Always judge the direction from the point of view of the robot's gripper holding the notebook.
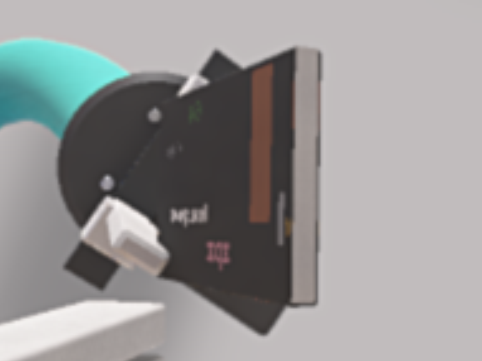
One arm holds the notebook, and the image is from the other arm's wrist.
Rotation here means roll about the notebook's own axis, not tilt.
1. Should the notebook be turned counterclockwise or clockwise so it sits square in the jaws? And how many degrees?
counterclockwise, 31°
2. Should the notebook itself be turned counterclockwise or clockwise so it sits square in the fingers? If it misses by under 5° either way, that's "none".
counterclockwise
